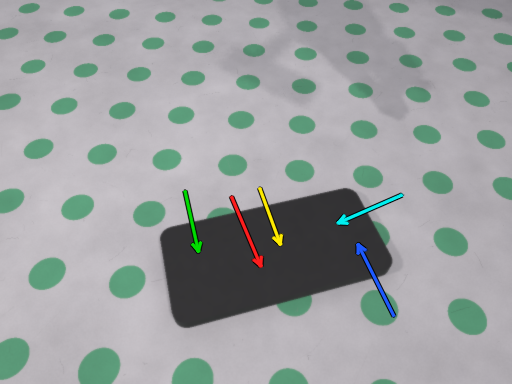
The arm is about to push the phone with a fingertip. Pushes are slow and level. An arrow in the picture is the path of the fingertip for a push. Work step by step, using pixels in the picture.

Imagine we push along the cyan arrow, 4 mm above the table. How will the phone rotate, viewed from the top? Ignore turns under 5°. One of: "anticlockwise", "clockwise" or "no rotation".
Center of mass: [274, 250]
Path: [401, 195] to [338, 222]
The line of the push goes through the center of mass.
That leaves almost no lever to turn it.
Answer: no rotation
